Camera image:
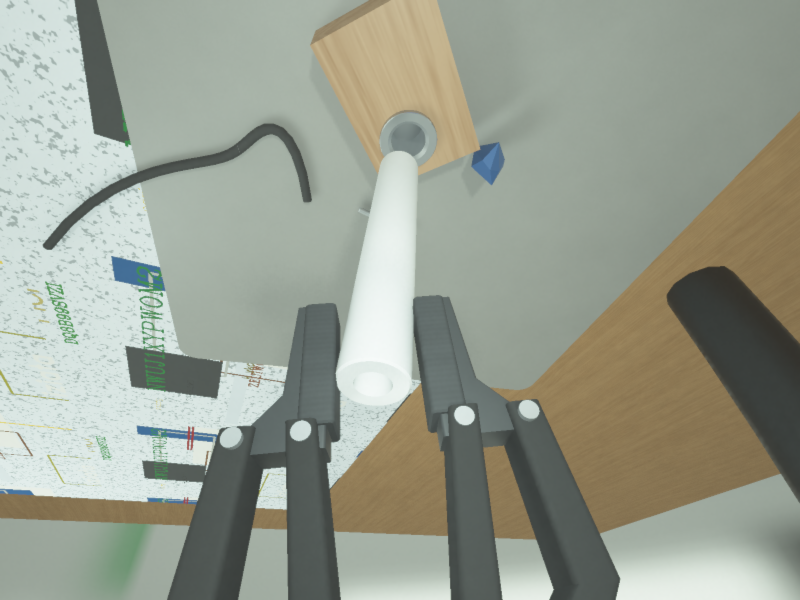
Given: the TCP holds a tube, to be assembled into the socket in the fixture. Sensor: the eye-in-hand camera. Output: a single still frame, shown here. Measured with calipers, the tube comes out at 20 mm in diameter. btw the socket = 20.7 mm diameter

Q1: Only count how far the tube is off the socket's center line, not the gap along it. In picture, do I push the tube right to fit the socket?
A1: Yes
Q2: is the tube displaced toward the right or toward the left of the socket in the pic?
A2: toward the left
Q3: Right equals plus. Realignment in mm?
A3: 7 mm
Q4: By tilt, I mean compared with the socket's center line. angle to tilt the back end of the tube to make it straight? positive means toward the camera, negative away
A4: -7°
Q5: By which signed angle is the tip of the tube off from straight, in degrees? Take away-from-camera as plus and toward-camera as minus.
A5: +7°
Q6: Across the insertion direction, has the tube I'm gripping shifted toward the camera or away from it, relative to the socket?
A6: It has shifted toward the camera.
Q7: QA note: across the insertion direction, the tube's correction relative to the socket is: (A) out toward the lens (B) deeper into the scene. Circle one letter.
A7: B
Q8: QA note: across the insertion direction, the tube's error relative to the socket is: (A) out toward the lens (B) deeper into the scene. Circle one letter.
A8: A
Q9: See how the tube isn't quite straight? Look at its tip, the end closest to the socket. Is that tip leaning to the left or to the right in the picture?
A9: Right
